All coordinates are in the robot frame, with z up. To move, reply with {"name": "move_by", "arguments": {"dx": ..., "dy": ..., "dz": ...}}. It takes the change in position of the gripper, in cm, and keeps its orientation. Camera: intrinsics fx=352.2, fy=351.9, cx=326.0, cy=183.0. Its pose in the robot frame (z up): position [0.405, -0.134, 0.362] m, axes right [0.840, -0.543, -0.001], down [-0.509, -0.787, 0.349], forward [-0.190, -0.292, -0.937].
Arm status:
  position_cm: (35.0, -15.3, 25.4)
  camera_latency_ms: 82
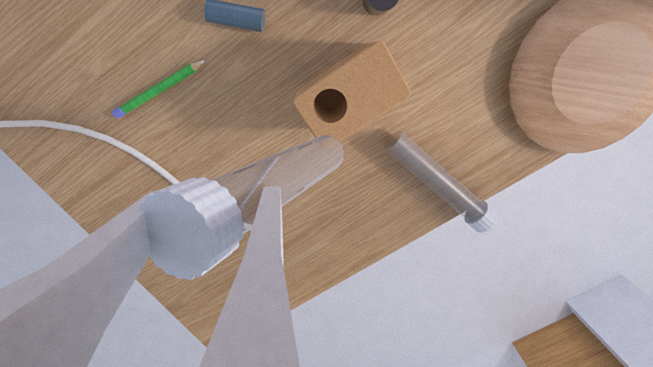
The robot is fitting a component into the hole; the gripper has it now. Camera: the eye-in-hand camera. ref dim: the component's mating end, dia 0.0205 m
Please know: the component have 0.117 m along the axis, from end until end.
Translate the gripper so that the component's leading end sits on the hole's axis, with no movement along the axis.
{"name": "move_by", "arguments": {"dx": 1.3, "dy": 1.6, "dz": 0.0}}
